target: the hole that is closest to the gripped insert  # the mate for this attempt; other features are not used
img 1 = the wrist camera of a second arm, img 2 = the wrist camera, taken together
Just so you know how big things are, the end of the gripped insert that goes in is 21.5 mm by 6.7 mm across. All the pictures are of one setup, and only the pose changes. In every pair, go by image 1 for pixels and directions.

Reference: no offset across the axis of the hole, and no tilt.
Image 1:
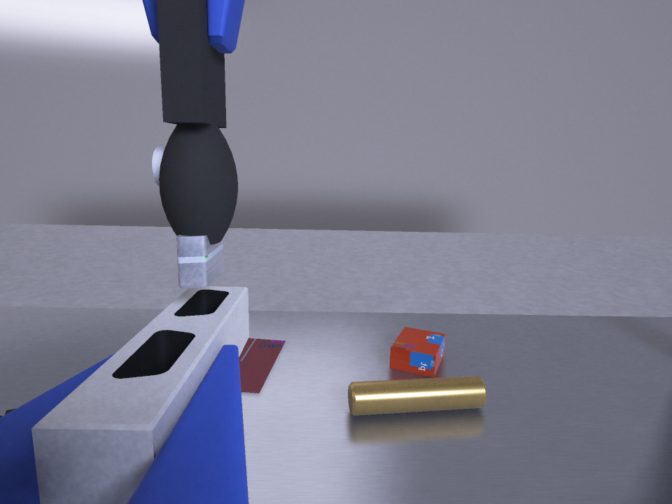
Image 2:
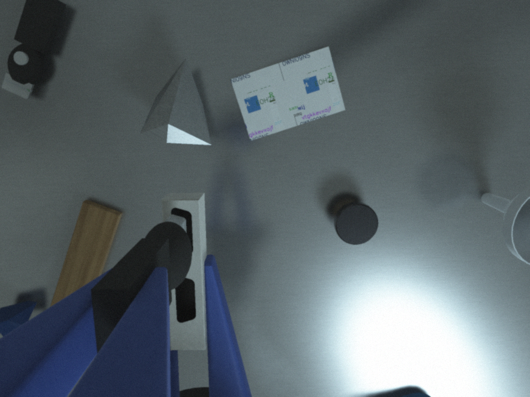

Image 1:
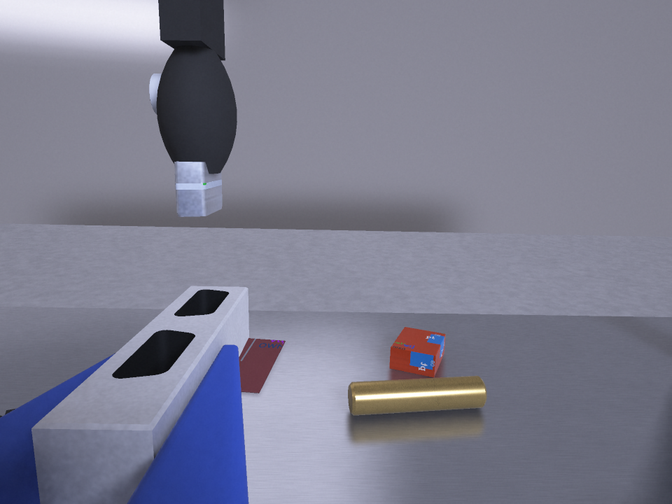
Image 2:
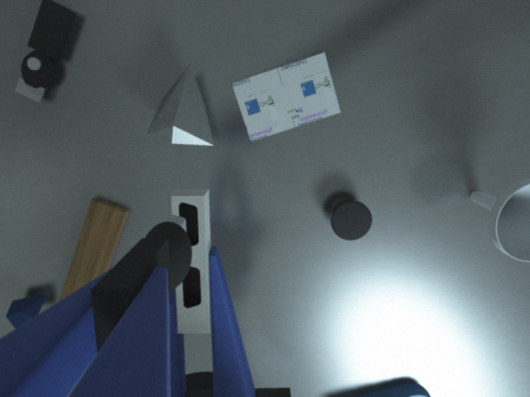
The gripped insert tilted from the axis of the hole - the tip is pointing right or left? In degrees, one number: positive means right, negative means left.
0
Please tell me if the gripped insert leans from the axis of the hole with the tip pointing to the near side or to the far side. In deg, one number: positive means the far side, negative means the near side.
0

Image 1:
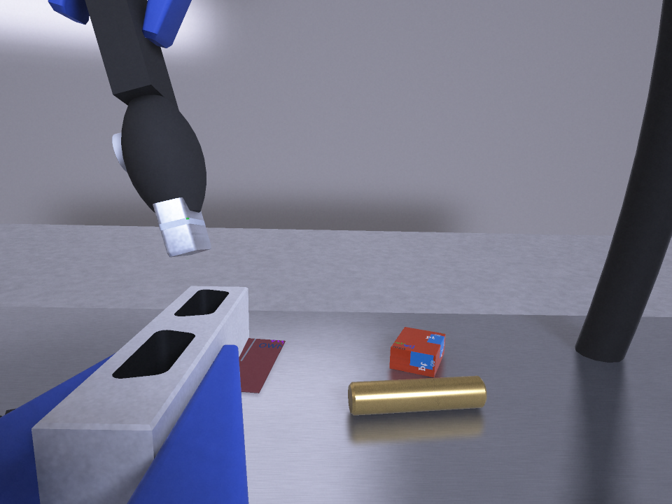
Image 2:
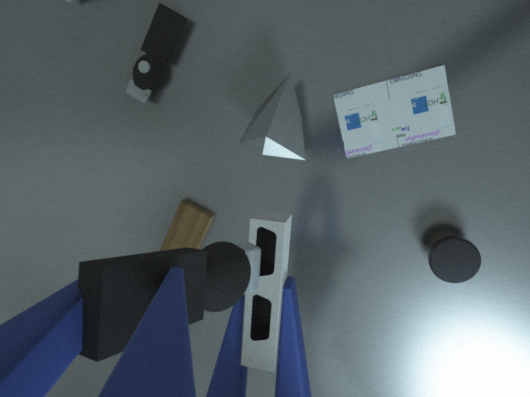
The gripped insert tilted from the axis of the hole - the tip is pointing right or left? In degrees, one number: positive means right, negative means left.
13
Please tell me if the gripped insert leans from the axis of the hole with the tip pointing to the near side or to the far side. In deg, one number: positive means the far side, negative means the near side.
-14

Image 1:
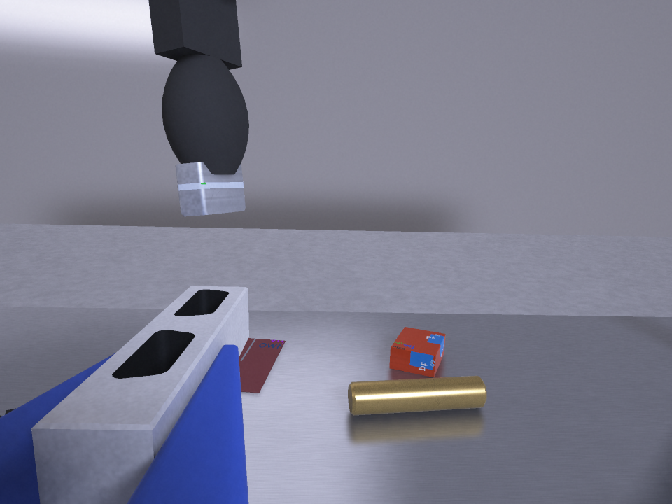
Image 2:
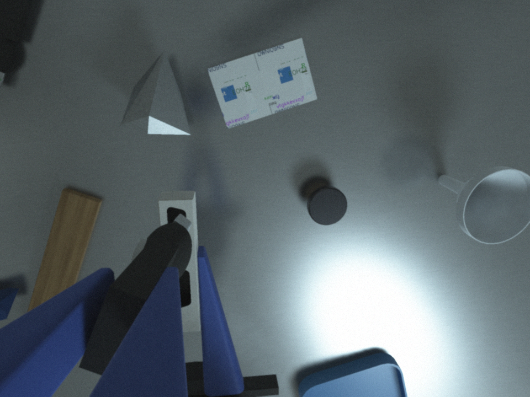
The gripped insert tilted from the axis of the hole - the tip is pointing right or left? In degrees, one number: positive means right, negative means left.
4
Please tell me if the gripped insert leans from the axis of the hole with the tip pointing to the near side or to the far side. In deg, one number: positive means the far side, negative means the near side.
-6

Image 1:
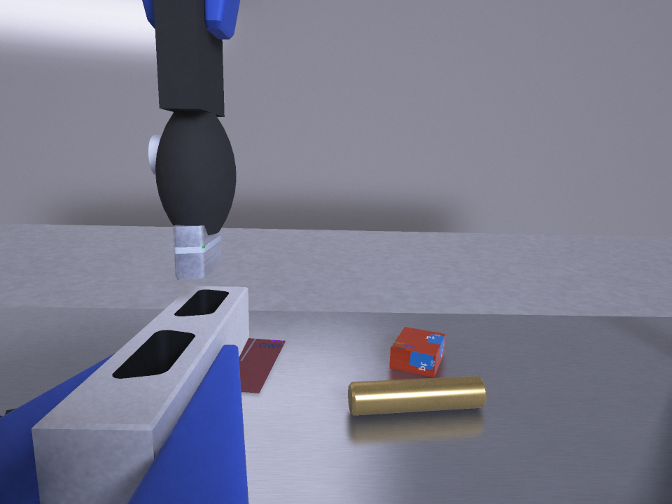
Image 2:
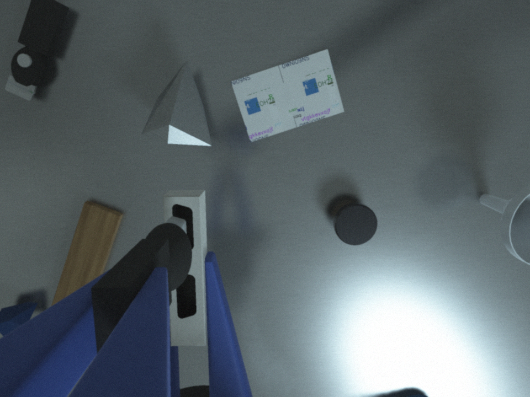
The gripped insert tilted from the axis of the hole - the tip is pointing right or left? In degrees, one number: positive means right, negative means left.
0
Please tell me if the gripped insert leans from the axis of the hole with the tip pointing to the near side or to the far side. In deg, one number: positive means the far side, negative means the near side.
0

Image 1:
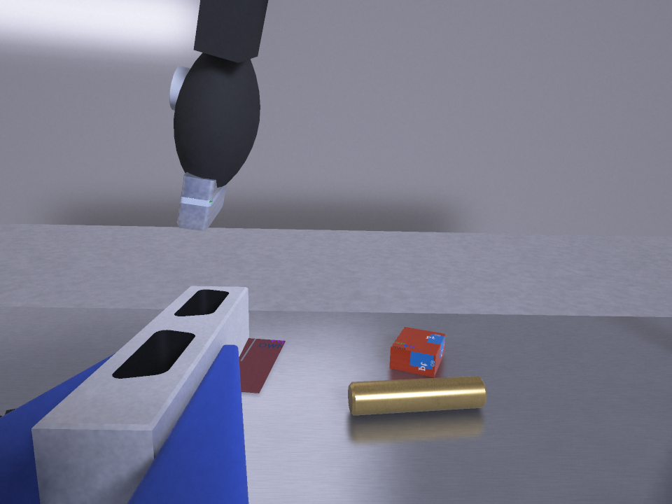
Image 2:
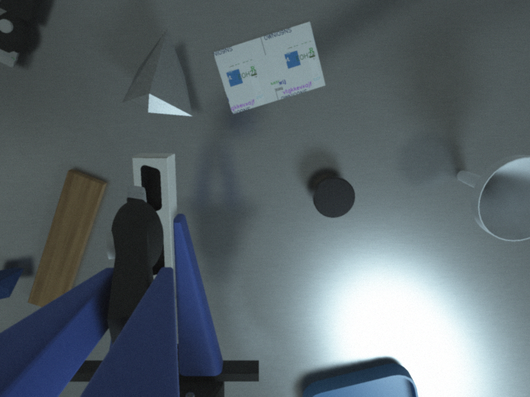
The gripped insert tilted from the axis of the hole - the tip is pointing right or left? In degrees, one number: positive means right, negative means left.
-10
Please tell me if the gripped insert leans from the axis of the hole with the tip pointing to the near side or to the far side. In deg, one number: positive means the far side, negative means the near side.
17
